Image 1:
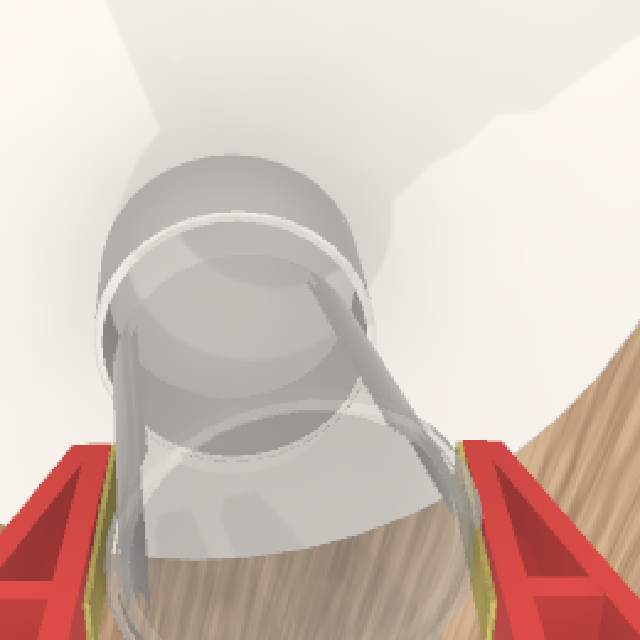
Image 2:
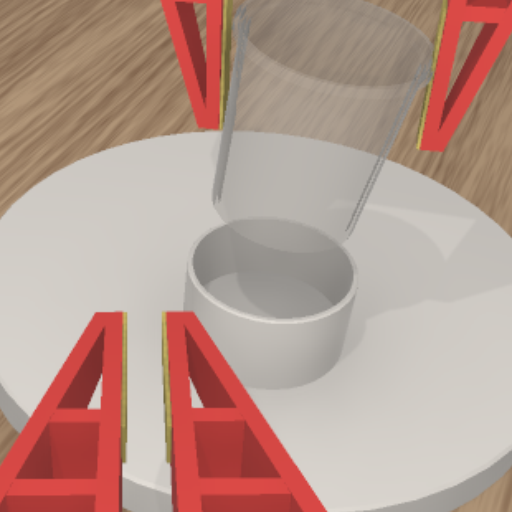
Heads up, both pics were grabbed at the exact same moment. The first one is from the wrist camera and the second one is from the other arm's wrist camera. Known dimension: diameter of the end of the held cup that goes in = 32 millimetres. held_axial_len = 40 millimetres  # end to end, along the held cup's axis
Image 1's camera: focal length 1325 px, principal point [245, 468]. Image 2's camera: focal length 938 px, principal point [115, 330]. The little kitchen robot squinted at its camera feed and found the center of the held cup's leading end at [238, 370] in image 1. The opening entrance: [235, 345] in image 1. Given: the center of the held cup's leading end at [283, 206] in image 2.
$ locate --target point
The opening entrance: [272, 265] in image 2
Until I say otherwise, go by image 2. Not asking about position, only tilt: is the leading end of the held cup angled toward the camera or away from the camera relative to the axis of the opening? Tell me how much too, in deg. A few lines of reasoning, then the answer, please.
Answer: Leading end at [283, 206]
30 mm back along its center line: [320, 84]
If it were straight, that would be at [303, 80]
The difference has a component of 0.3 px toward the camera
At about 2.37 px/mm, that's 0.3 / 2.37 = 0.1 mm
Its rear end leans asin(0.1 / 30) = 0° that way
So: 0°

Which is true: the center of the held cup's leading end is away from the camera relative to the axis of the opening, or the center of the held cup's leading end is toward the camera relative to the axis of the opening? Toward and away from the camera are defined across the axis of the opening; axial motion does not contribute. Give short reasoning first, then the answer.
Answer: Image 2: leading end at [283, 206], opening at [272, 265]
Image 1: leading end at [238, 370], opening at [235, 345]
Let g be the gap along the axis, d the offset away from image 2's camera, and s the offset to the right in image 2
s ≈ 0.3 mm
In image 2 it looks 13.2 mm out along the axis: 0.79 g + 0.61 d = 13.2
In image 1 it looks 3.2 mm out along the axis: 0.48 g - 0.88 d - 0.01 s = 3.2
Solving: g = 13.7 mm, d = 3.9 mm
So: Away

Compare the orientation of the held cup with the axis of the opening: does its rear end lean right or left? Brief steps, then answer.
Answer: Leading end at [283, 206]
30 mm back along its center line: [320, 84]
If it were straight, that would be at [303, 80]
The difference has a component of 17.6 px right
At about 5.12 px/mm, that's 17.6 / 5.12 = 3.4 mm
Its rear end leans asin(3.4 / 30) = 7° that way, so its leading end points left
So: Right
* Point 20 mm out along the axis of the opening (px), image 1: [240, 423]
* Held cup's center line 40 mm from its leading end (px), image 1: [298, 563]
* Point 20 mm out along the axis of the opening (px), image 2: [284, 191]
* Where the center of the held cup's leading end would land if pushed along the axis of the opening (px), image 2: [275, 255]
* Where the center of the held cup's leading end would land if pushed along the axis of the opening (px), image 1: [235, 319]
